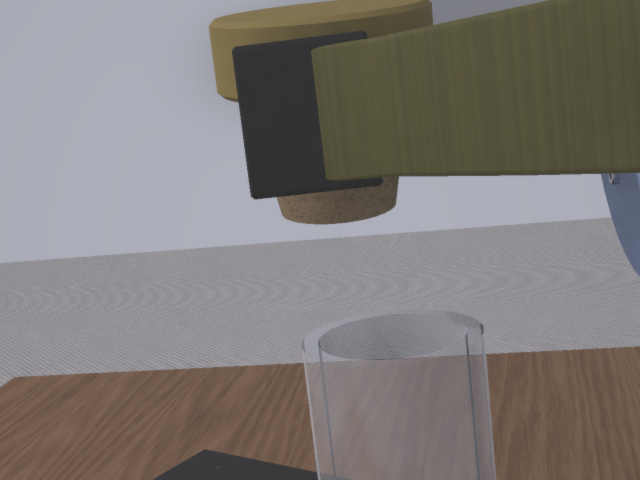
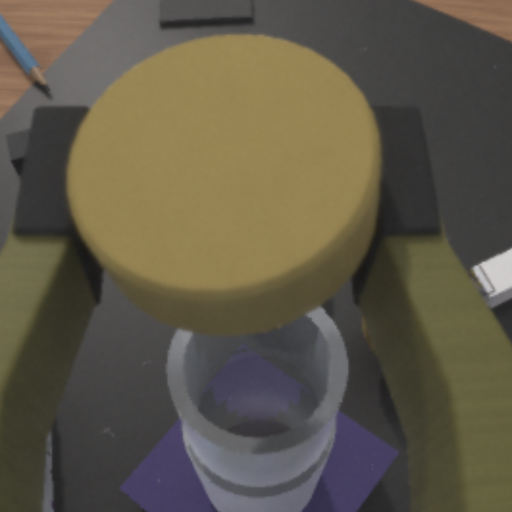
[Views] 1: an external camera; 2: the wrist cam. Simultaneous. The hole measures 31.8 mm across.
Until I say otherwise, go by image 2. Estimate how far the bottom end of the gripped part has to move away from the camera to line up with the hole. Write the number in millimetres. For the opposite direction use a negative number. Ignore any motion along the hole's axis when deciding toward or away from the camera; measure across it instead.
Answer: -8
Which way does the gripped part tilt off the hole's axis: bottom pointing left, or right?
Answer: right
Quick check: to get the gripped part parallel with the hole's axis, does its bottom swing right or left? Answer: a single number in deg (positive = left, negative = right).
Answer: 6
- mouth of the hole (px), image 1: [391, 335]
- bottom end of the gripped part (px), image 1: [338, 207]
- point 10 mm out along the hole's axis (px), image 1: [387, 289]
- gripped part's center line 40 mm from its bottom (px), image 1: [319, 10]
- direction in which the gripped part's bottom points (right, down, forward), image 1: [0.10, 0.95, 0.29]
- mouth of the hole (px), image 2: [257, 365]
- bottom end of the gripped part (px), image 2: [253, 272]
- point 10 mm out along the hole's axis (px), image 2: [256, 349]
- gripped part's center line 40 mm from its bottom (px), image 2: [218, 149]
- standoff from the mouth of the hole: 29 mm
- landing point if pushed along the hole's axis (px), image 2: [255, 329]
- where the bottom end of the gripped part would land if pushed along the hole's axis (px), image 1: [353, 339]
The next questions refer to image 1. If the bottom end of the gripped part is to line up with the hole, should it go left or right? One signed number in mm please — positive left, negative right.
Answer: -8
